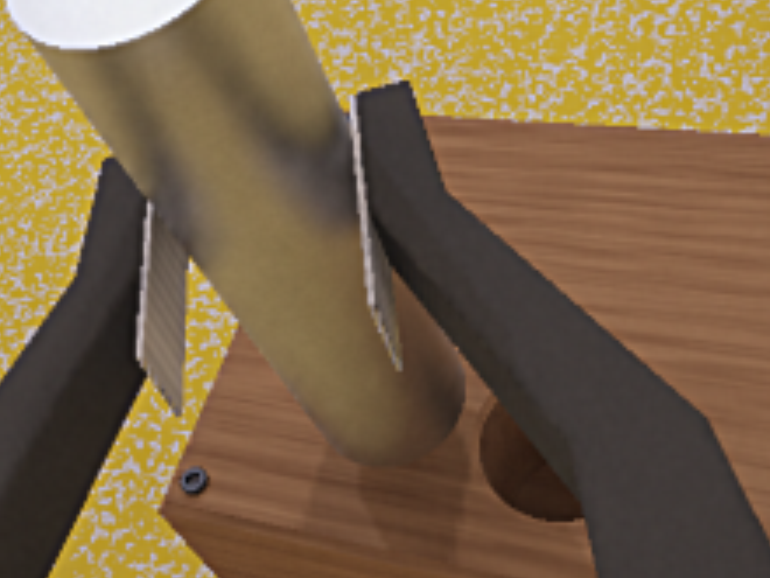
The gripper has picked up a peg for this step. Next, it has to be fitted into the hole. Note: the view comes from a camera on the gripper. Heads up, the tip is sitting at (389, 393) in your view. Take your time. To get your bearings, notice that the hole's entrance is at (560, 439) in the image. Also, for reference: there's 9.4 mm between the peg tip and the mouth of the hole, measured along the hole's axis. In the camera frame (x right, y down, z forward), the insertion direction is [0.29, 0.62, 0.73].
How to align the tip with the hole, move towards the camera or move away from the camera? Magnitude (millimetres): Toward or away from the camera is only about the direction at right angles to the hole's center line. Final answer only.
Towards, 12.9 mm

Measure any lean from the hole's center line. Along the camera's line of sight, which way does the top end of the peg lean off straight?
Toward the camera

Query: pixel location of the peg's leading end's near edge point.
(414, 461)

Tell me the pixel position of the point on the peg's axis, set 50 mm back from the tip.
(284, 217)

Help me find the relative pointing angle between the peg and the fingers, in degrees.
82°

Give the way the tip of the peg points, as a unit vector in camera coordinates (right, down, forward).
[0.30, 0.55, 0.78]

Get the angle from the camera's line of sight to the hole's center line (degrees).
29°

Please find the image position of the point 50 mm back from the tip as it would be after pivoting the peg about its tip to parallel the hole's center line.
(286, 189)

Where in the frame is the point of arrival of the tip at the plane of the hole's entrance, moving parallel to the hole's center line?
(404, 423)
